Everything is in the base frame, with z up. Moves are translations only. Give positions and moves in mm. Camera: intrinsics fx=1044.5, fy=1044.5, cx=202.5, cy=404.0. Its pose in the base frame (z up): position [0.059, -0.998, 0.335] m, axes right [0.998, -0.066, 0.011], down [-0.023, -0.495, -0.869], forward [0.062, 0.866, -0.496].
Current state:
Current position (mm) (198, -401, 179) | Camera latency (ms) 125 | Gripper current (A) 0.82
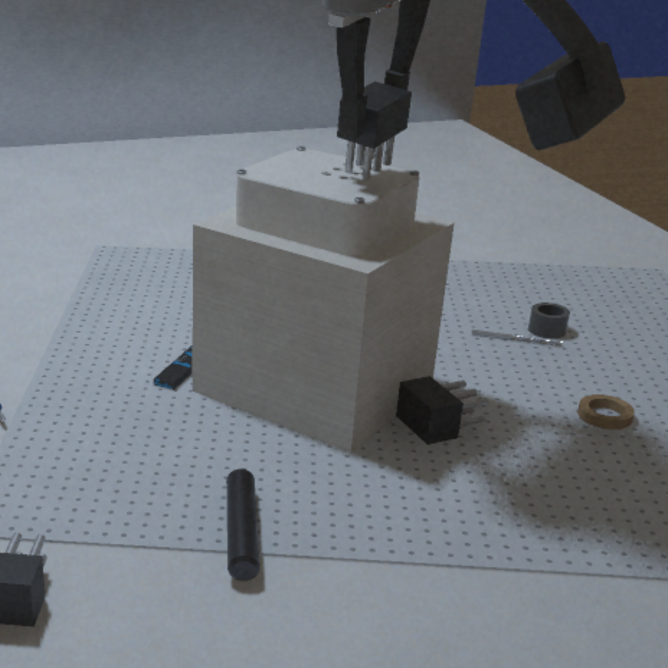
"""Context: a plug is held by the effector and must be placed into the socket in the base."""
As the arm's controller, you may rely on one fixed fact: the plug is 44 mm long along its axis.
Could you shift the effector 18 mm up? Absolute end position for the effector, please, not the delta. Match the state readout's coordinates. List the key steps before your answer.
Now at (198, -401, 179)
Move by (0, 0, 18)
x: 198 + 0 = 198
y: -401 + 0 = -401
z: 179 + 18 = 197
Answer: (198, -401, 197)
